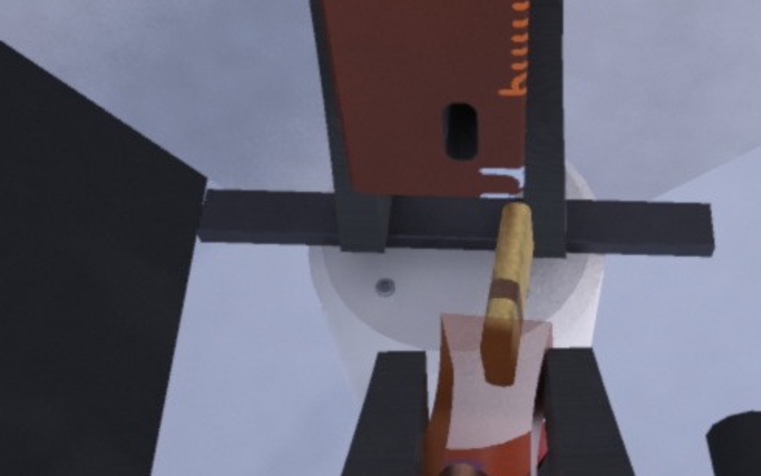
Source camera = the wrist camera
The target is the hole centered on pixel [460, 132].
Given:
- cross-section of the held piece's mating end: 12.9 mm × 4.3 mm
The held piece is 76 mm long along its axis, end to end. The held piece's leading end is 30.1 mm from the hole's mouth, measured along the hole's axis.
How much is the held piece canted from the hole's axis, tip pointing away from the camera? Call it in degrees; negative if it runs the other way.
-5

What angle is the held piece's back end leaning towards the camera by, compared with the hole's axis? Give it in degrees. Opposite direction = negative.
-5

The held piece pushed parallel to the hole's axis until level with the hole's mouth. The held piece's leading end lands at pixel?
(523, 98)

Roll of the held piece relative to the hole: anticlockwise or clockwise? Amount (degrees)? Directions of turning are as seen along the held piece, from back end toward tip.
4° anticlockwise

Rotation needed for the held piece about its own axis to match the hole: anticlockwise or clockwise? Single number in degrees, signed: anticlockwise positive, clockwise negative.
-4

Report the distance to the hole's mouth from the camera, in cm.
17.7 cm

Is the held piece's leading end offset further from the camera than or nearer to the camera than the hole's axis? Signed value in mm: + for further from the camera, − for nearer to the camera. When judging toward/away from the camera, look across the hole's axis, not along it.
-9.5

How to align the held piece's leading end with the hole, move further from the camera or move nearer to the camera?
further

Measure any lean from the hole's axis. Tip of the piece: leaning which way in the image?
Right

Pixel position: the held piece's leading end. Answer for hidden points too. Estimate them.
(518, 226)

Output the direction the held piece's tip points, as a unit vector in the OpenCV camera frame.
[0.13, -0.78, 0.61]

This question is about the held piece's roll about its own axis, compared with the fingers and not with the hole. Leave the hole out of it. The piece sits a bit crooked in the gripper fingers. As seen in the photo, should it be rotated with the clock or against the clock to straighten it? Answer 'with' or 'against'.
with

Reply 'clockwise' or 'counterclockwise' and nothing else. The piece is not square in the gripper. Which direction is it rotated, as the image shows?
counterclockwise

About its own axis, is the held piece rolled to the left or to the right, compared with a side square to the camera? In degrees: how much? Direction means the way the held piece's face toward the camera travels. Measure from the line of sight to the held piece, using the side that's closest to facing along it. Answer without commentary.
8° left
